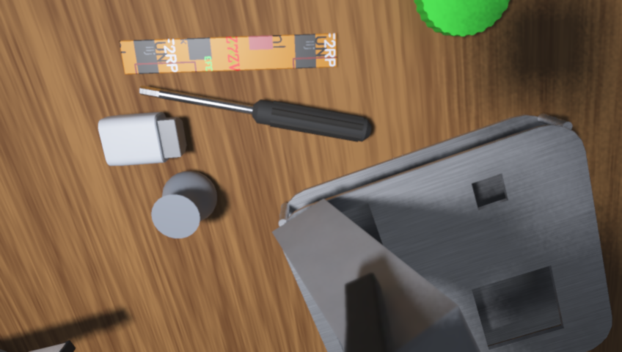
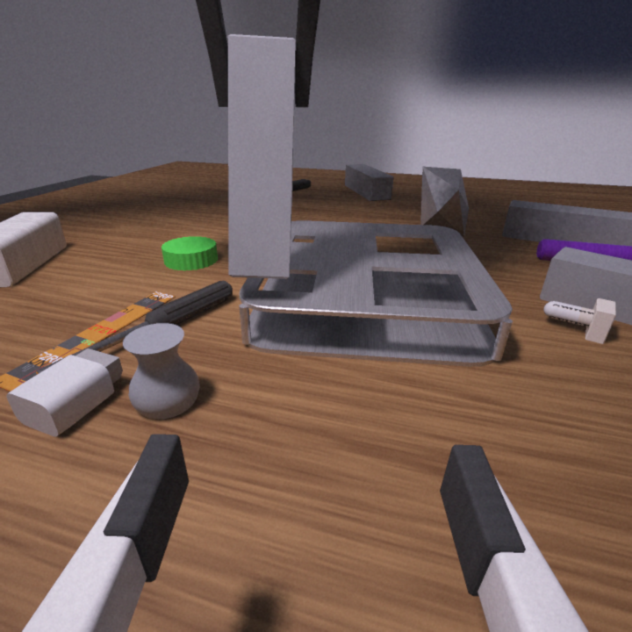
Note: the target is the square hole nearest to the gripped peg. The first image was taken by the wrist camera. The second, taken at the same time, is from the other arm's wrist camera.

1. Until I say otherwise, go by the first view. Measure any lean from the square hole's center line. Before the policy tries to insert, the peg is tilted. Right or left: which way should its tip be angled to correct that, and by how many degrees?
Right, 17.3 degrees

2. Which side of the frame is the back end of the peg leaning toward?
Right

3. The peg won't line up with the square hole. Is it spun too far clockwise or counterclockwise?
It's spun 7.8° too far counterclockwise.

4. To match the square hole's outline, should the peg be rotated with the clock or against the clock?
with

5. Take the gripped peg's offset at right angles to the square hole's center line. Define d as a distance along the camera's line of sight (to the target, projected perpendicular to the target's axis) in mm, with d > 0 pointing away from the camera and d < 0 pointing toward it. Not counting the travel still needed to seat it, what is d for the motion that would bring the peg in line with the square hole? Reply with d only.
7.4

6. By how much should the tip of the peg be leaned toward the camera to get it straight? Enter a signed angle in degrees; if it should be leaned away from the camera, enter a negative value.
4.4°

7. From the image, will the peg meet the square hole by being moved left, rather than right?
No

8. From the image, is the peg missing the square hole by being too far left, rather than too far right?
Yes
